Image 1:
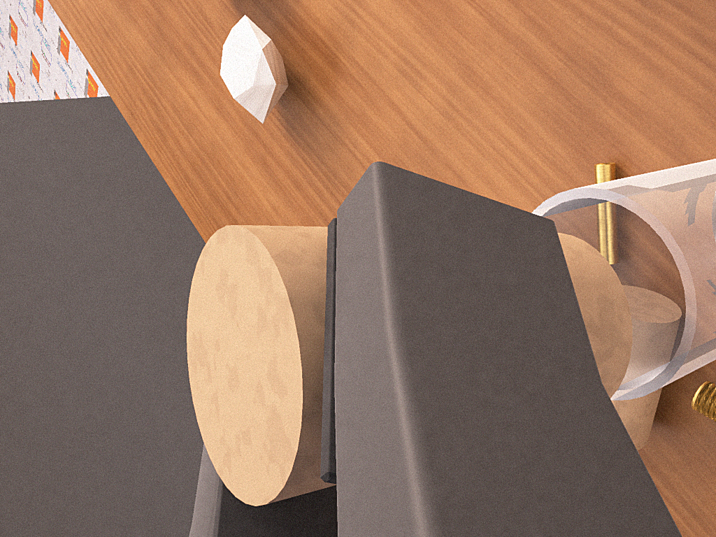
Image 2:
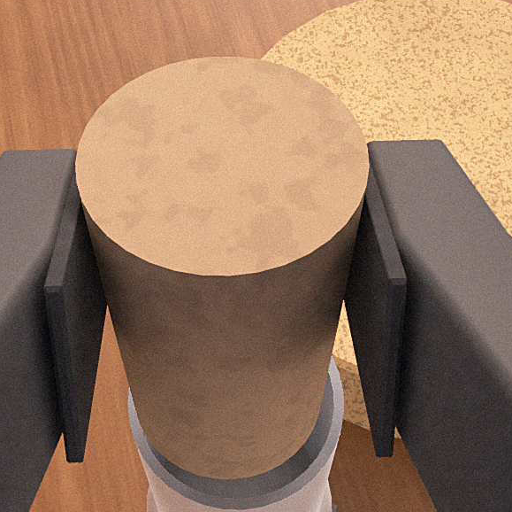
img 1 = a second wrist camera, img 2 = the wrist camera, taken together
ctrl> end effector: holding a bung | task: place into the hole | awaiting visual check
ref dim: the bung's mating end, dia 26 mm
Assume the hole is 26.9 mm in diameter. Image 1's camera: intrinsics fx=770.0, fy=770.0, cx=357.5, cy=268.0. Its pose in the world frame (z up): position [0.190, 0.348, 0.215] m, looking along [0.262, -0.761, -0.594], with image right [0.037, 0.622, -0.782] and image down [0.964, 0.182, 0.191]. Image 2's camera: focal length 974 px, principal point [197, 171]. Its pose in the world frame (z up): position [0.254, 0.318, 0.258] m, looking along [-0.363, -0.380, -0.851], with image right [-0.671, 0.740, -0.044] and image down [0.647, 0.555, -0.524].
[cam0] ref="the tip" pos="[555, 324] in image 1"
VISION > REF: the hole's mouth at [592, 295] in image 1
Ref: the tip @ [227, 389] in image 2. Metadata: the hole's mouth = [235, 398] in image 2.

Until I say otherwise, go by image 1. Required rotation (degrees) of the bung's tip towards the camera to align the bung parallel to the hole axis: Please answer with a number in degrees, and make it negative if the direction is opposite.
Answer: -2

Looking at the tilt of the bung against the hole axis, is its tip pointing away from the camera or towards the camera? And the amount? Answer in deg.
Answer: Towards, 2°

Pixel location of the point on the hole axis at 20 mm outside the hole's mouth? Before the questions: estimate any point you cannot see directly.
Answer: [494, 330]

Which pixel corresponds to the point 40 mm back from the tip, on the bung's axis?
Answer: [281, 358]

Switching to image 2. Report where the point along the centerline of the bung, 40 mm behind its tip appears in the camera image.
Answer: [222, 189]

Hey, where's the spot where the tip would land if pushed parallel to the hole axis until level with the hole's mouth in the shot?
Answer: [228, 411]

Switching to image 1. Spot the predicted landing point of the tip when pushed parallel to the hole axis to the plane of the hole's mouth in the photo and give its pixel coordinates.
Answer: [595, 309]

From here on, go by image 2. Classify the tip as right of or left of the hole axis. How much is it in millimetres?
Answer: Left, 1 mm

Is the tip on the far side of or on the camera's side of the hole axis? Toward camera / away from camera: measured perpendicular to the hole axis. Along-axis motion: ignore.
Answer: Camera's side

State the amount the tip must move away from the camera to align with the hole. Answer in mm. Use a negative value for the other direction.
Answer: 2
